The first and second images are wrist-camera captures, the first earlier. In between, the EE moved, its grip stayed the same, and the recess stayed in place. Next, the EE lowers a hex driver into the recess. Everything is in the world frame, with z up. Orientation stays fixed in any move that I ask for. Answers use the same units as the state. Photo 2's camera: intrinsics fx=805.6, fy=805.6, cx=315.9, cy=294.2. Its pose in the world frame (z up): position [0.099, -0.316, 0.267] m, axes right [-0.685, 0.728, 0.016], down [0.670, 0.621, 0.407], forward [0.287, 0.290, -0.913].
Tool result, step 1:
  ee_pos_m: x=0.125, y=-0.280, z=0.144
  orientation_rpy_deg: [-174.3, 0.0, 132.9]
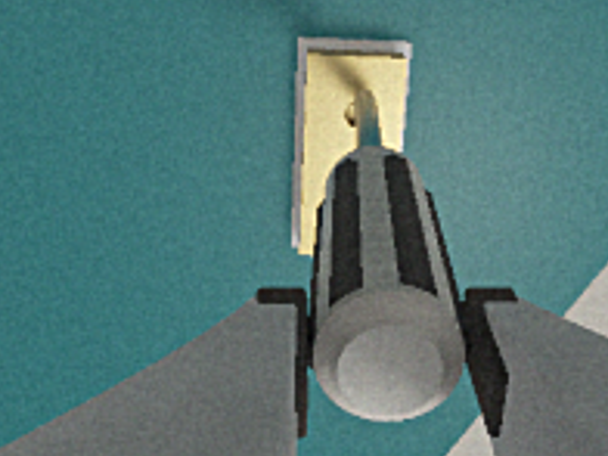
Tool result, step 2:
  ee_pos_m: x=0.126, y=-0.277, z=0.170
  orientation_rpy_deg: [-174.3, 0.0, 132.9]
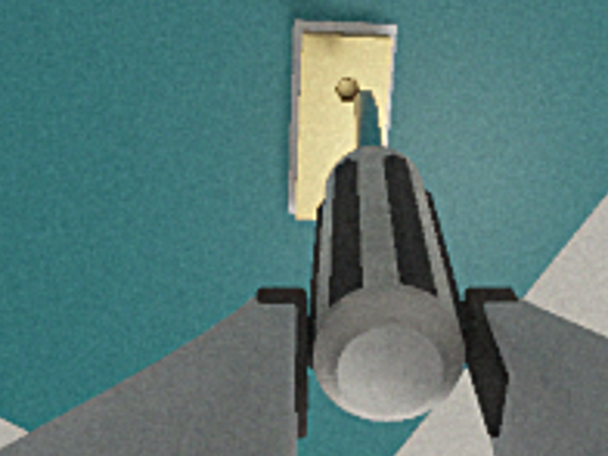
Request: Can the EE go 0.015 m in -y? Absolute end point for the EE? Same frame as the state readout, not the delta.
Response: x=0.126, y=-0.292, z=0.170
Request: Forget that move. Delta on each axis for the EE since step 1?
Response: x=0.001, y=0.003, z=0.026
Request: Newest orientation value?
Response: [-174.3, 0.0, 132.9]
